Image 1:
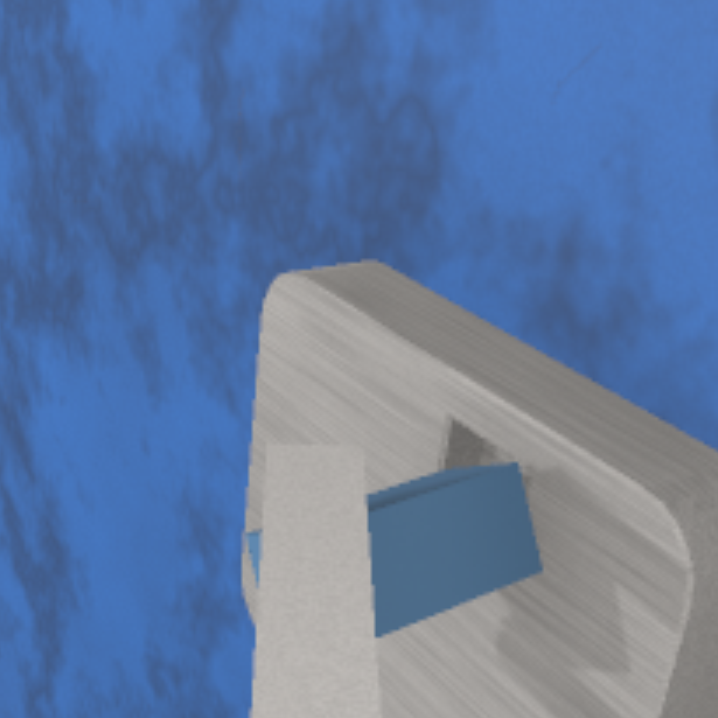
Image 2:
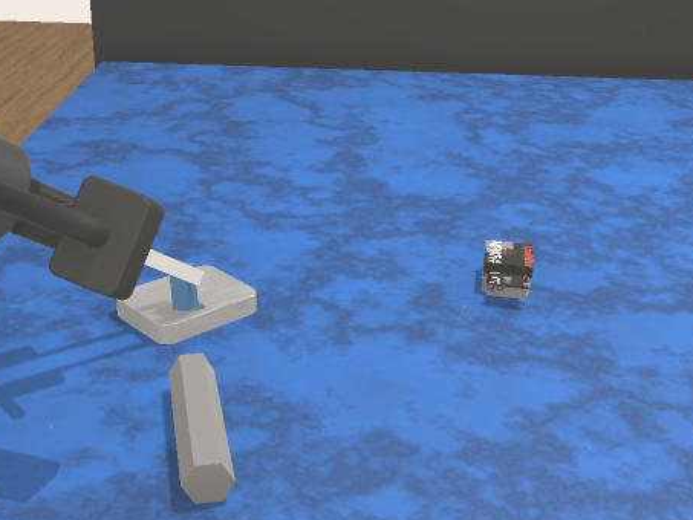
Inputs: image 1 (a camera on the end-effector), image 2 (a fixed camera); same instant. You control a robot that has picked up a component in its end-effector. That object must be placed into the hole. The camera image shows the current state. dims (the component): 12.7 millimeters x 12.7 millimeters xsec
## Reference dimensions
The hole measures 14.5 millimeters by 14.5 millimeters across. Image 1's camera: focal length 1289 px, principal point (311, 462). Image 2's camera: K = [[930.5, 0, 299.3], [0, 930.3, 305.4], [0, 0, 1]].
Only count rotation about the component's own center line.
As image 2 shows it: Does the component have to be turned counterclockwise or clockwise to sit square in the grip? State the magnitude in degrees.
clockwise, 30°
